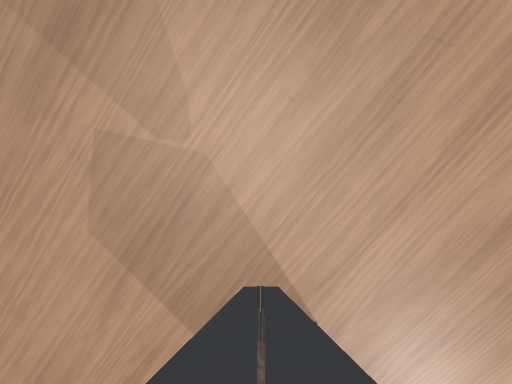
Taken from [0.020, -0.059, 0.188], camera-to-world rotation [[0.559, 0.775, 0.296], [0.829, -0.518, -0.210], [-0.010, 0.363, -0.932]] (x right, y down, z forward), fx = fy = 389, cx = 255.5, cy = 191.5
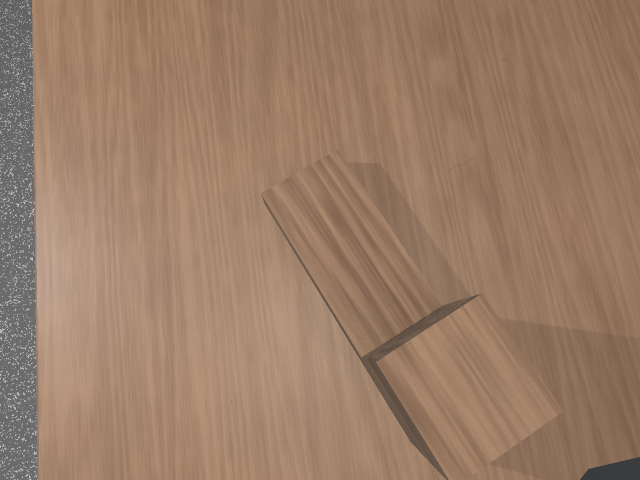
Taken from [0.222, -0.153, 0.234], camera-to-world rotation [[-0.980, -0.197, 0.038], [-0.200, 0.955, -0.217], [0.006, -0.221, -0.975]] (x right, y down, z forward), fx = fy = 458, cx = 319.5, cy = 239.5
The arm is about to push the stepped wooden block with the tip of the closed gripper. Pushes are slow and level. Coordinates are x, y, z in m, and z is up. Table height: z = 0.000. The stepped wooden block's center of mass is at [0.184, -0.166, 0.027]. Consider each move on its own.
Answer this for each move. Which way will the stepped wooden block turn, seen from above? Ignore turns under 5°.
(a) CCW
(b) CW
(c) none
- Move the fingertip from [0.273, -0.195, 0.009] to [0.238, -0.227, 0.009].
b
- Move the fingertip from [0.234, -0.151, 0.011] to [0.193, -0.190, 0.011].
b
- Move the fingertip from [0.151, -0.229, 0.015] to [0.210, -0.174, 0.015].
a
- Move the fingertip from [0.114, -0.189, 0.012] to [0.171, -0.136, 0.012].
b
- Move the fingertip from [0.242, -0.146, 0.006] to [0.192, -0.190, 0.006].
b
